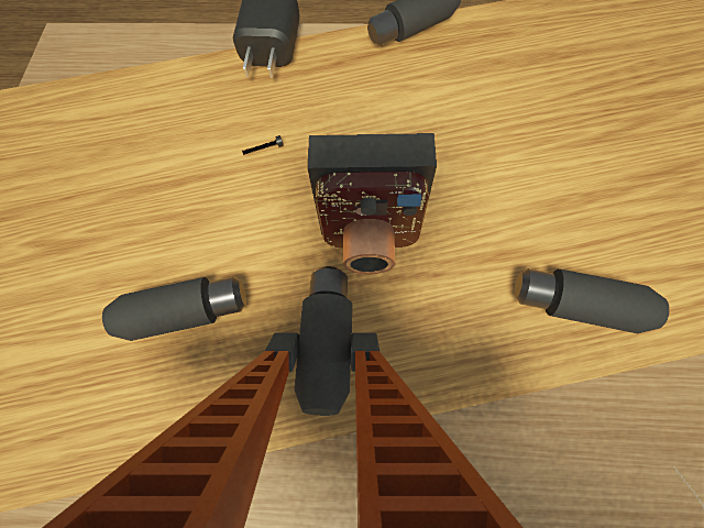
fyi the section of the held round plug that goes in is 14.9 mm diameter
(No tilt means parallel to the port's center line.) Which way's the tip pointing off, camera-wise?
Away from the camera.
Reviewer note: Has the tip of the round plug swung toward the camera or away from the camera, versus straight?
The tip has swung 6° away from the camera.
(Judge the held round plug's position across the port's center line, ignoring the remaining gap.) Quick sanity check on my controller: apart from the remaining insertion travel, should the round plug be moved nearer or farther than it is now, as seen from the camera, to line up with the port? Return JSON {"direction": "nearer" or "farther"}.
{"direction": "nearer"}
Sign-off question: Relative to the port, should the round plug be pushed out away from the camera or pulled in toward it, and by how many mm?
In toward the camera, 4.2 mm
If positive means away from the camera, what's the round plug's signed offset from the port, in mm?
+4.2 mm
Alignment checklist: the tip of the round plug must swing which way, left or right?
left
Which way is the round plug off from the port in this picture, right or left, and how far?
Left, 15.7 mm
